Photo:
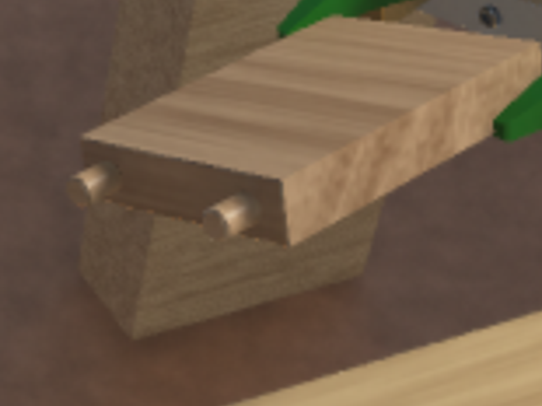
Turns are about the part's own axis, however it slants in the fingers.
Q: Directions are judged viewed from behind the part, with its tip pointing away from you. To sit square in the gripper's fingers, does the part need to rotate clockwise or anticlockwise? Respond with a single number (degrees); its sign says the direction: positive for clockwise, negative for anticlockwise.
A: -12
